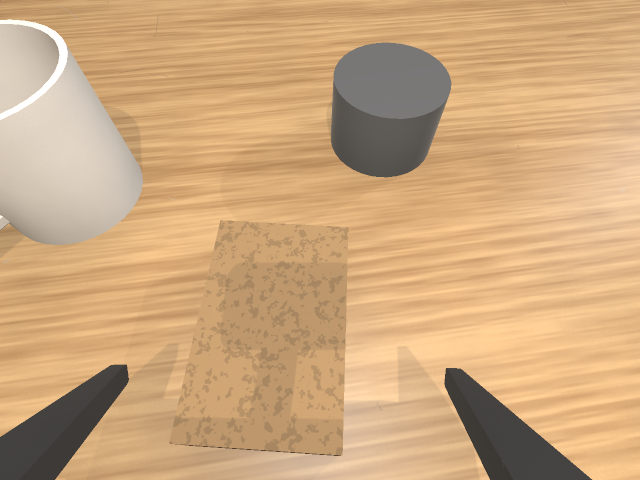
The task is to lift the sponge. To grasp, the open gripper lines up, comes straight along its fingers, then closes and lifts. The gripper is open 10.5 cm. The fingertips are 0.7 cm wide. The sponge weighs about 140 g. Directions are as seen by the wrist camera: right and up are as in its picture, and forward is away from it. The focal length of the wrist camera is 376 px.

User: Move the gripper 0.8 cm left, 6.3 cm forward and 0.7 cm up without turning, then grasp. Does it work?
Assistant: Yes.

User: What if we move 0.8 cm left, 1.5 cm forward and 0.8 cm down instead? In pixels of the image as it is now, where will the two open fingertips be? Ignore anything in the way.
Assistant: [127, 380] and [410, 383]
